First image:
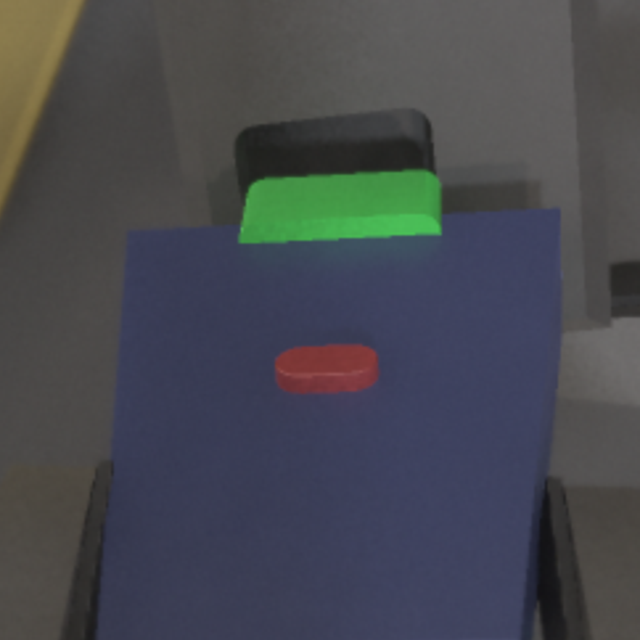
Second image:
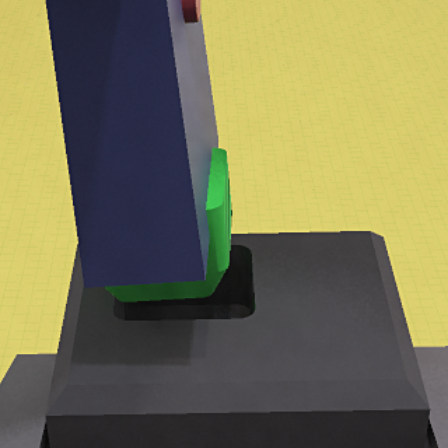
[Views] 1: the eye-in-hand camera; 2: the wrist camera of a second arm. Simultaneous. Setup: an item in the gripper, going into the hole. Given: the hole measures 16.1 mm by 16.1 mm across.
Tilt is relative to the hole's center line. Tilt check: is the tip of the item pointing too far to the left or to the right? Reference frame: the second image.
right

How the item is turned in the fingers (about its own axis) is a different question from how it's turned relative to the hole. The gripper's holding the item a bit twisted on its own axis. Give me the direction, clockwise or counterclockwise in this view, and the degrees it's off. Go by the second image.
Counterclockwise, 7°

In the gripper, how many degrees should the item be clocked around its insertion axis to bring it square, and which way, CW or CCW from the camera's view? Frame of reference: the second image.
7° CW

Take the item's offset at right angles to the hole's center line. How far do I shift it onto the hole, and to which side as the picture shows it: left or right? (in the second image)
1.9 mm to the right

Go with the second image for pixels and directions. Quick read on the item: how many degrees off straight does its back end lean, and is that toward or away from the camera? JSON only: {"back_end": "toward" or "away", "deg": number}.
{"back_end": "away", "deg": 2}

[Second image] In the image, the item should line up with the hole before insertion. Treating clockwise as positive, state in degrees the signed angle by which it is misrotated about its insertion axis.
+3°
